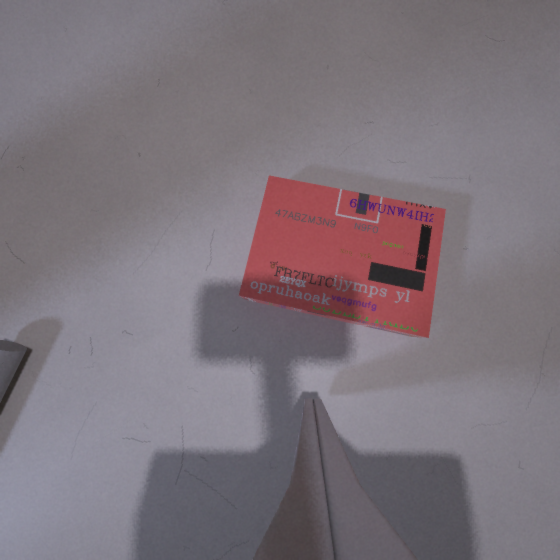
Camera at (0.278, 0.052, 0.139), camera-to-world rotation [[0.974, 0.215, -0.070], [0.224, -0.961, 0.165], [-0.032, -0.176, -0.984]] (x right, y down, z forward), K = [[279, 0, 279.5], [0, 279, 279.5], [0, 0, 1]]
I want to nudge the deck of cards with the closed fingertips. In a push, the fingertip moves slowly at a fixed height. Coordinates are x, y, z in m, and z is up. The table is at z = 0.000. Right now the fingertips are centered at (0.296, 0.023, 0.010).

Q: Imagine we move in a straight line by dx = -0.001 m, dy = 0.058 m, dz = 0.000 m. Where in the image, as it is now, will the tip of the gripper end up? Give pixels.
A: (336, 277)

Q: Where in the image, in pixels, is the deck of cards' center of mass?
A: (340, 256)

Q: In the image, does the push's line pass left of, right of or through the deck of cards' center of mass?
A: Through it

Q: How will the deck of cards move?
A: It slides along with almost no turn.
